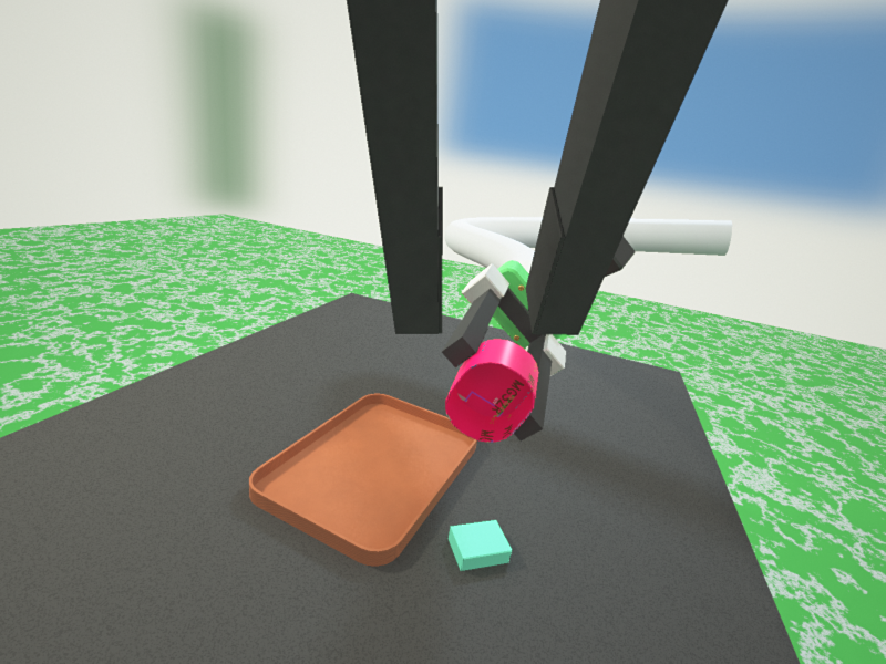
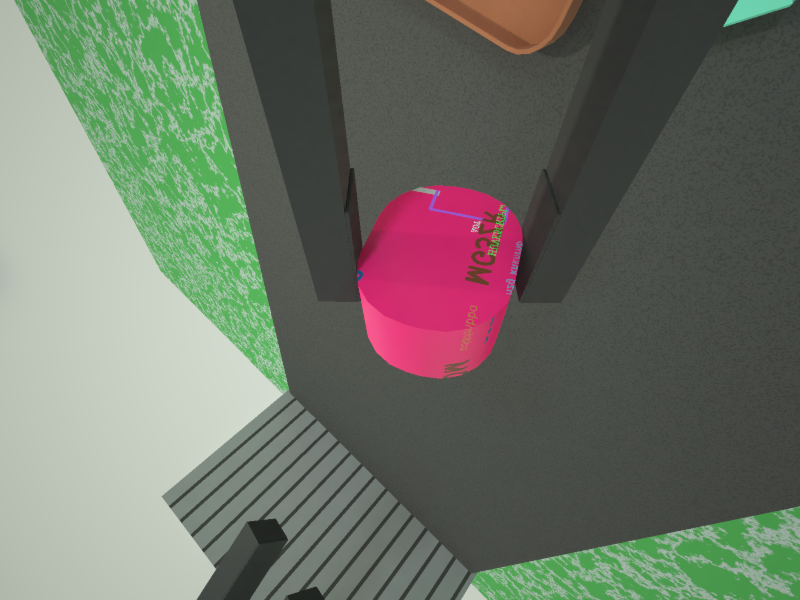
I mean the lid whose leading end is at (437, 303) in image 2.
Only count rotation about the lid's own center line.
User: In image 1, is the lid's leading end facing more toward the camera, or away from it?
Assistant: toward
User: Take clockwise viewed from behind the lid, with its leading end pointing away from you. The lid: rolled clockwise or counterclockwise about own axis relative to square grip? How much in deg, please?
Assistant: clockwise, 17.8 degrees
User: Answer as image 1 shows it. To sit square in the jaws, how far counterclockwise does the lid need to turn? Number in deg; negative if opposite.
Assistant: -17.8
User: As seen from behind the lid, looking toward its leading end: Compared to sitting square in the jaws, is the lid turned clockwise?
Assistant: yes
